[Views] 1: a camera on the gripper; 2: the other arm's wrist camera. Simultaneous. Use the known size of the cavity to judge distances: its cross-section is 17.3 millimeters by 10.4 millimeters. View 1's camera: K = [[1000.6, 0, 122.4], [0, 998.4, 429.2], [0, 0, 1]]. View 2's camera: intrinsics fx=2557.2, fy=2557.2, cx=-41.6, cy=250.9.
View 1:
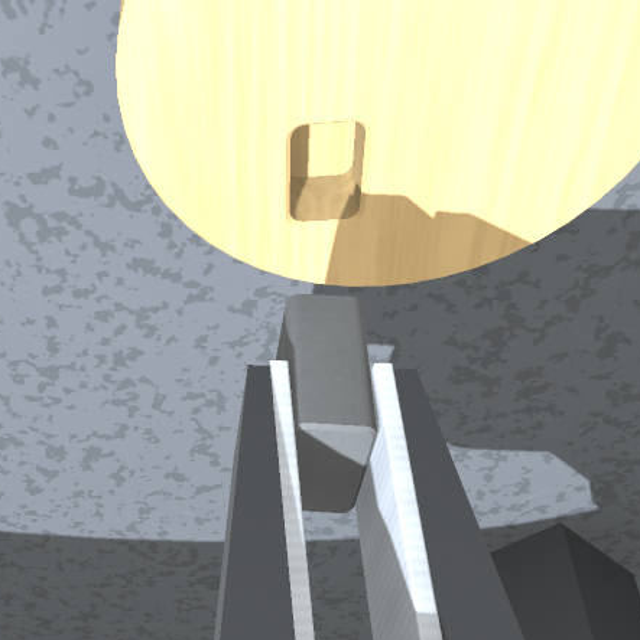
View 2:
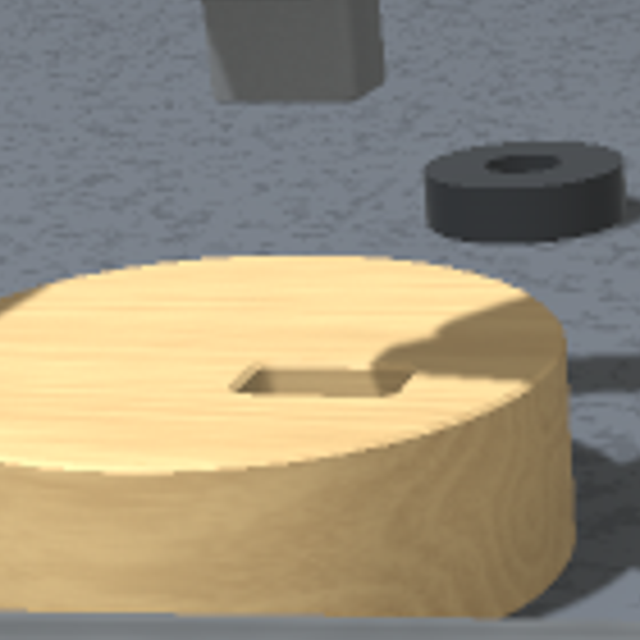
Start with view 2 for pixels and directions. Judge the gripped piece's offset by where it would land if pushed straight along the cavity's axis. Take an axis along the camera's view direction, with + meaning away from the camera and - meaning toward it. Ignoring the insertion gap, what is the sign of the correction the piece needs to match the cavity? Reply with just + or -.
+
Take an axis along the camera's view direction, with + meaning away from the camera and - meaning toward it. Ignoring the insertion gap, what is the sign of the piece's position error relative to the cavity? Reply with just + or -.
-
